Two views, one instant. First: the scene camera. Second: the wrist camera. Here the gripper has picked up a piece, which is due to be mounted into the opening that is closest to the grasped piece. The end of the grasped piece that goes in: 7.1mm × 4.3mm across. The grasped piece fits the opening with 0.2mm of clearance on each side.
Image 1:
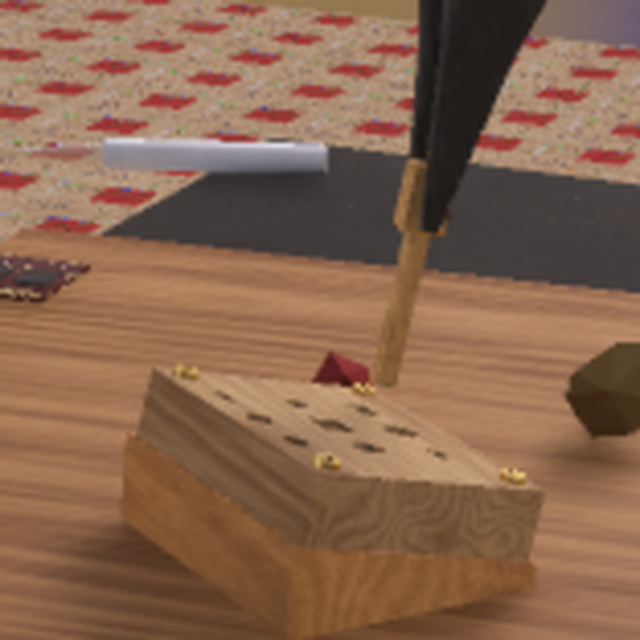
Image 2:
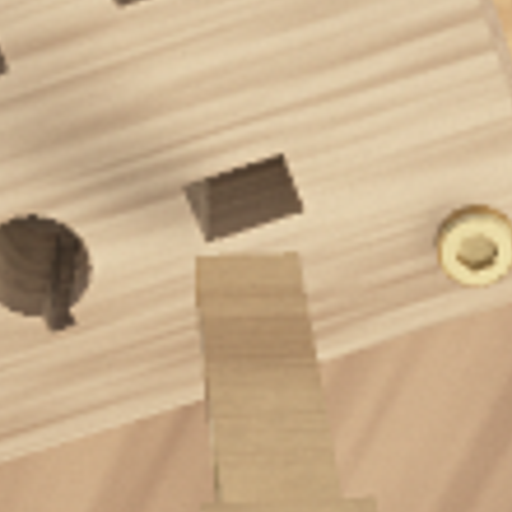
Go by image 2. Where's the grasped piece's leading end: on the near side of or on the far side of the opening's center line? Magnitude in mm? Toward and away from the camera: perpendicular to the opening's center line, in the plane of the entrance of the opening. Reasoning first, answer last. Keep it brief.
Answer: Image 2: leading end at (247, 280), opening at (243, 198)
Image 1: leading end at (382, 384), opening at (363, 410)
Let g be the gap along the axis, d the offset away from image 2's camera, and s the offset to the right in image 2
s ≈ 0.4 mm
In image 2 it looks 5.6 mm out along the axis: 0.43 g + 0.9 d = 5.6
In image 1 it looks 6.8 mm out along the axis: 0.98 g + 0.05 d + 0.2 s = 6.8
Solving: g = 6.7 mm, d = 3.0 mm
=> Far side, 3.0 mm

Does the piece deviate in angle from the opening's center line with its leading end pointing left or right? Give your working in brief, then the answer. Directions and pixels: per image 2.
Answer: Leading end at (247, 280)
20 mm back along its center line: (267, 427)
If it were straight, that would be at (242, 427)
The difference has a component of 25.5 px right
At about 15.96 px/mm, that's 25.5 / 15.96 = 1.6 mm
Its back end leans asin(1.6 / 20) = 5° that way, so its leading end points left
=> Left

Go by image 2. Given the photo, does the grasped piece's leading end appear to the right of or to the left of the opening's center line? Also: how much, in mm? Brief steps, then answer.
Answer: Leading end at (247, 280), opening at (243, 198)
Gap along the axis ≈ 6.7 mm
Pushed straight in, it lands at (248, 237)
Its miss has a component of 6.3 px right
Scale that way ≈ 14.16 px/mm
Offset = 6.3 / 14.16 = 0.4 mm
=> Right, 0.4 mm

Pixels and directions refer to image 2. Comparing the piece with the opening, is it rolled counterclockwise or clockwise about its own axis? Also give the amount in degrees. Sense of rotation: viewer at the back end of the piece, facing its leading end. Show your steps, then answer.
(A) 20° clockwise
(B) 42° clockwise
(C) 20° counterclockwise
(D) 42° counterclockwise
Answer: Across its leading end, its midline runs from (195, 282) to (298, 278)
Matched to the opening, that would run from (199, 297) to (295, 263)
So it's rolled about 20° clockwise
=> A
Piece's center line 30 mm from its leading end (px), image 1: (412, 256)
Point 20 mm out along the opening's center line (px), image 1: (384, 326)
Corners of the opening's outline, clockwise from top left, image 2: (181, 185), (282, 152), (305, 211), (205, 243)
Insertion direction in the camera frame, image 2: [0.00, -0.56, 0.83]
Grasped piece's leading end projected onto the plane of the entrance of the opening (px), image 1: (375, 411)

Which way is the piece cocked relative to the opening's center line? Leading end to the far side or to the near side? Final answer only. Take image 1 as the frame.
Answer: Near side

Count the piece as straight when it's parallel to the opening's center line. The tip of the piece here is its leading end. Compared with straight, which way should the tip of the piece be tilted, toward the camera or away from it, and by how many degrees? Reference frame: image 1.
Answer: Away from the camera, 4°
